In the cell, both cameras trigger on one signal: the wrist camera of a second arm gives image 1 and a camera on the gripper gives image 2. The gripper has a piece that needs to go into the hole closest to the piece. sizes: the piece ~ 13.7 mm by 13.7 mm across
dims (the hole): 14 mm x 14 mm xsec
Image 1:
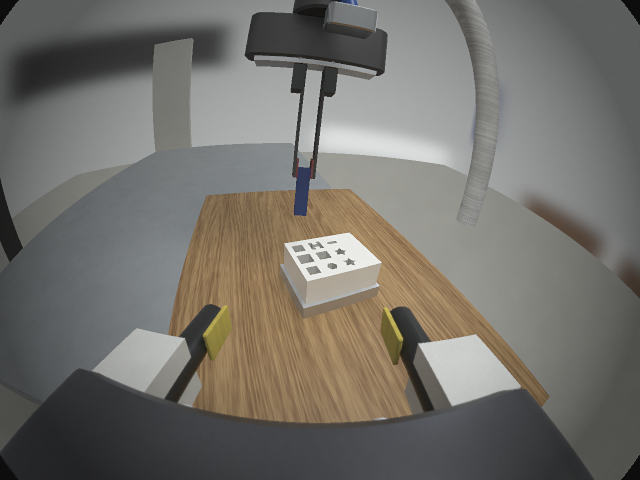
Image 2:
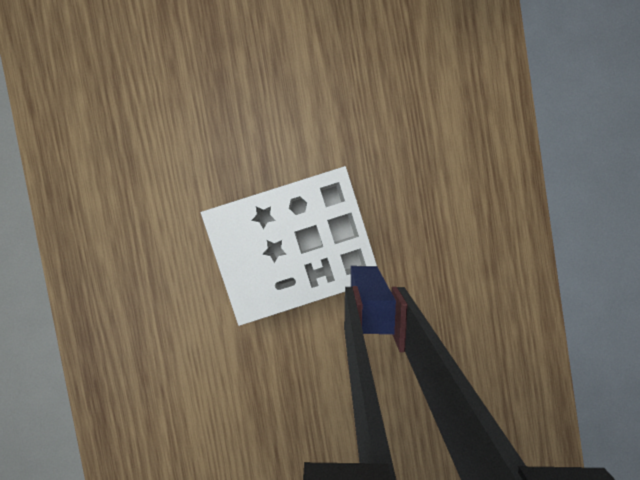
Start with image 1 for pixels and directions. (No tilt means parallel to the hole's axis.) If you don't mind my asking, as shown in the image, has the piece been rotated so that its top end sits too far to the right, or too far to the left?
Its top end sits 2° too far to the right.
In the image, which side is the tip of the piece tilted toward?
Left
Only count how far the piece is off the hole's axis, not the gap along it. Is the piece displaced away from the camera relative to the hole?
Yes
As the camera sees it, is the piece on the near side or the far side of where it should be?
the far side
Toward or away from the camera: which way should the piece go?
Toward the camera
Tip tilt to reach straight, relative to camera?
8° away from the camera.
